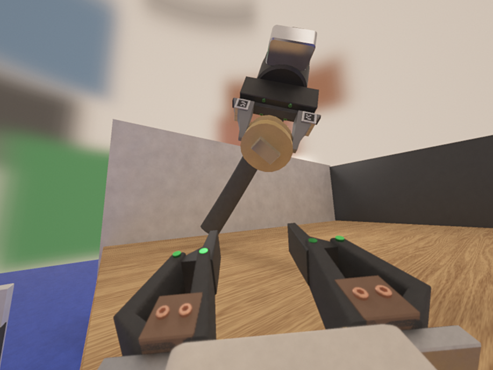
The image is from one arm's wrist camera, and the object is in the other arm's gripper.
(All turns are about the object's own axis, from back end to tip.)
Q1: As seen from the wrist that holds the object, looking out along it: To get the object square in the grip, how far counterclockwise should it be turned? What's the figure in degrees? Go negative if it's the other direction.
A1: -29
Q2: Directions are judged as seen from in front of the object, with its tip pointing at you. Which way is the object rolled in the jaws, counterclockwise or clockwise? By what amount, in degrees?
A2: 29 degrees clockwise
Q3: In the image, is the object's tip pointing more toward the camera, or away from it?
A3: Toward
